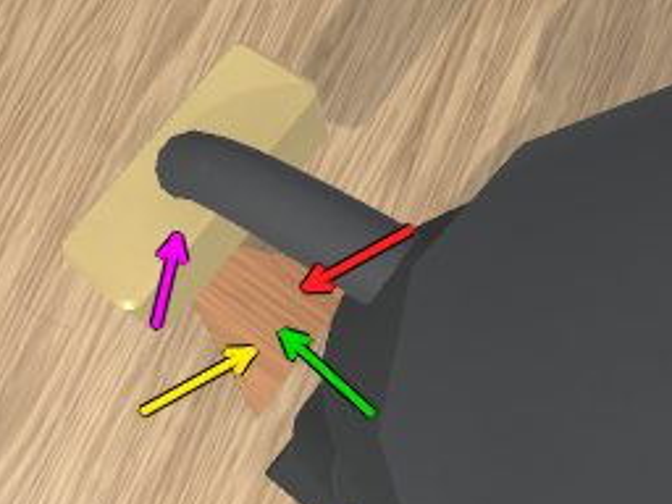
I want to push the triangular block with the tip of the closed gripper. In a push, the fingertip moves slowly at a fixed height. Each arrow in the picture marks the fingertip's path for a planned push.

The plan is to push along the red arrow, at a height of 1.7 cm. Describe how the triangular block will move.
It slides, and turns clockwise by about 20° (seen from above).
